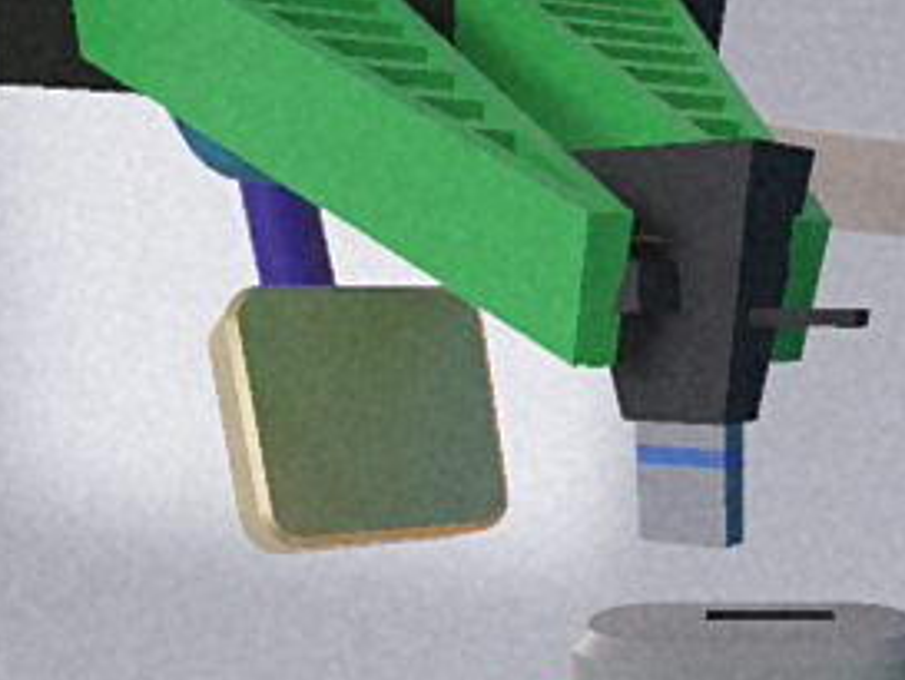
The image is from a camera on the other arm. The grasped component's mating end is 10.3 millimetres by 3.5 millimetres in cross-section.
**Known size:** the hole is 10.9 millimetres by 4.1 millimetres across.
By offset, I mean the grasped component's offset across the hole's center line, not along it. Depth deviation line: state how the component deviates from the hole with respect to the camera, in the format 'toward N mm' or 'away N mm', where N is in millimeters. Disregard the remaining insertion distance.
away 20.1 mm

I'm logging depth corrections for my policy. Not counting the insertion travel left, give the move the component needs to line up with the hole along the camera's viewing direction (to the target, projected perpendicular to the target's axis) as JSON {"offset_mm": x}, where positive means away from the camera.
{"offset_mm": -20.1}

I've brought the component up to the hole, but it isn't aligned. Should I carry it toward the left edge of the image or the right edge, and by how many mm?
The right edge, 7.1 mm

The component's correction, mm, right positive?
7.1 mm

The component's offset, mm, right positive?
-7.1 mm
